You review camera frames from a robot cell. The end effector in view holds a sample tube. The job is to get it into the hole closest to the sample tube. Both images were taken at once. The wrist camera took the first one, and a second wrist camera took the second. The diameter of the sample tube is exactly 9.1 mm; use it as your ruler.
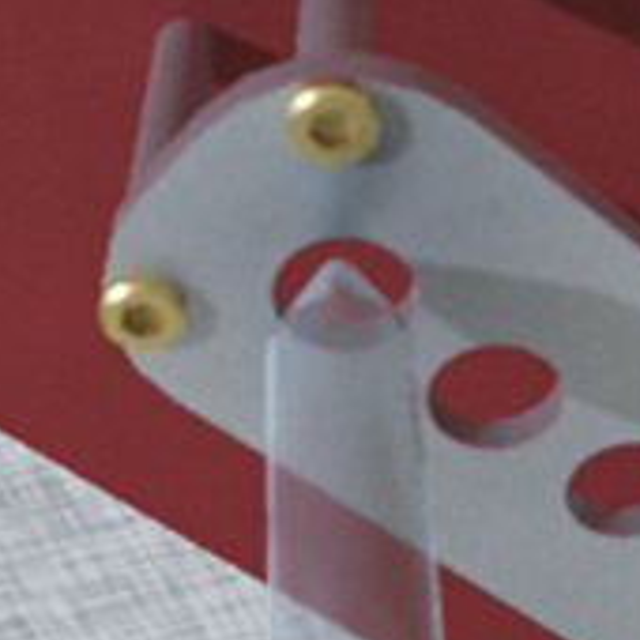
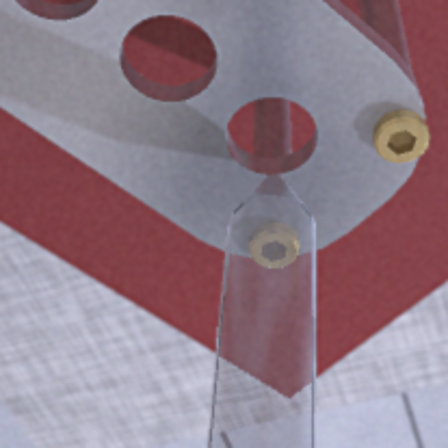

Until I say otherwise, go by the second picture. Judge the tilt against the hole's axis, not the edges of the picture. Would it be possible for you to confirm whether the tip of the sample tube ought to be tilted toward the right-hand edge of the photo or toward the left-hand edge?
It ought to be tilted toward the left-hand edge.

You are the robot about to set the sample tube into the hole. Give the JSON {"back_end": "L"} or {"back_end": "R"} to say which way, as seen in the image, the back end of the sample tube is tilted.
{"back_end": "L"}

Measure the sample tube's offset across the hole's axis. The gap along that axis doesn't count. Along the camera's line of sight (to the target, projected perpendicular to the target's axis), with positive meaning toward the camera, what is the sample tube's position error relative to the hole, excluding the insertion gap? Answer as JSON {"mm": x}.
{"mm": -4}

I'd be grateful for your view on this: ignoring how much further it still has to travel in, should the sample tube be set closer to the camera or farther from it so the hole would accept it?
closer

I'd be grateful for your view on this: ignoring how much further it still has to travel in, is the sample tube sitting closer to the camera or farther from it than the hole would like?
farther
